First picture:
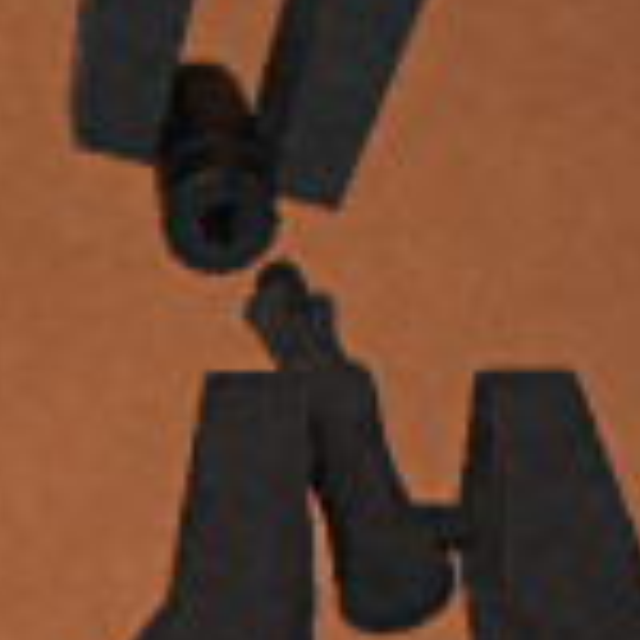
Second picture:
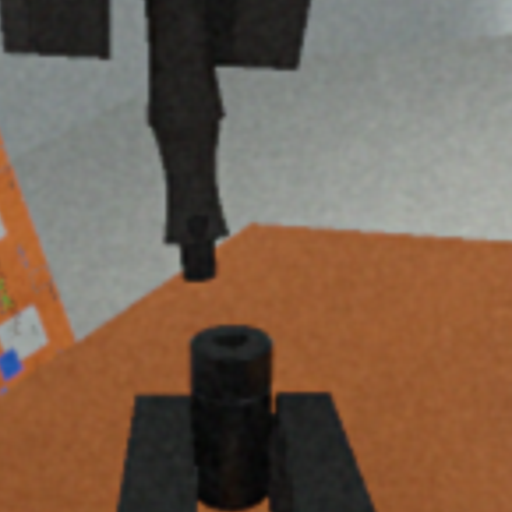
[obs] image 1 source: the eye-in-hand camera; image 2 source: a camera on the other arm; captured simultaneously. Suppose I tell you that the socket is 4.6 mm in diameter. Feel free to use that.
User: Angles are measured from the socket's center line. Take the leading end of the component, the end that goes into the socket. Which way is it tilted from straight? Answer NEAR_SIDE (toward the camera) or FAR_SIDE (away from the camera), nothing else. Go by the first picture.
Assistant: NEAR_SIDE
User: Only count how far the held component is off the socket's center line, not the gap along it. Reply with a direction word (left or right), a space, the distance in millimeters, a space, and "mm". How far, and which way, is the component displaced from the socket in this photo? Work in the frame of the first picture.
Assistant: right 3.8 mm
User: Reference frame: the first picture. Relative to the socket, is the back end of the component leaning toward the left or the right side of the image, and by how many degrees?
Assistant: Toward the right side, 4 degrees
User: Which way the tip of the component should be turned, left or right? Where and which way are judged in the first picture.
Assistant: It should be turned to the right.
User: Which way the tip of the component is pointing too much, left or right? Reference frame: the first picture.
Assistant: It points too much to the left.
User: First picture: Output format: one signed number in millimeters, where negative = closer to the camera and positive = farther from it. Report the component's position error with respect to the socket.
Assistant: 1.4
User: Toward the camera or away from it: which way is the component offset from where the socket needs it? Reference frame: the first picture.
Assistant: Away
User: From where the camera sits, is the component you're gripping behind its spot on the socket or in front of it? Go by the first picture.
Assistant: Behind
